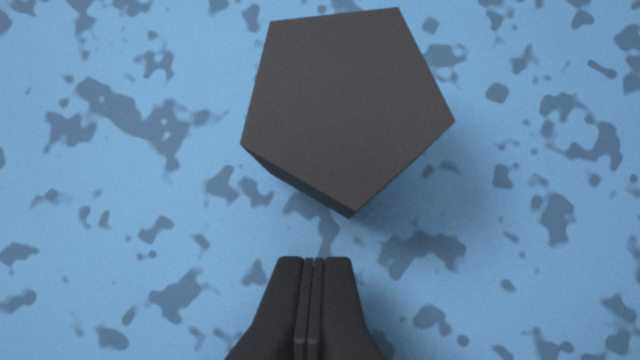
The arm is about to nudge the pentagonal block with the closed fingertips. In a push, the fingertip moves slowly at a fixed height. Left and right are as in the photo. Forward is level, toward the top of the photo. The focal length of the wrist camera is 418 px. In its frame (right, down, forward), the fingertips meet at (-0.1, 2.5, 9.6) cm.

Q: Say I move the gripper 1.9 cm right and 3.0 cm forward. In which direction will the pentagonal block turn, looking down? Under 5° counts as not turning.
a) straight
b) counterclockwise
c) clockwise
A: b

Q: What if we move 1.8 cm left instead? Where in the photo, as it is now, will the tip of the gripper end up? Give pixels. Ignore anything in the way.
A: (236, 286)
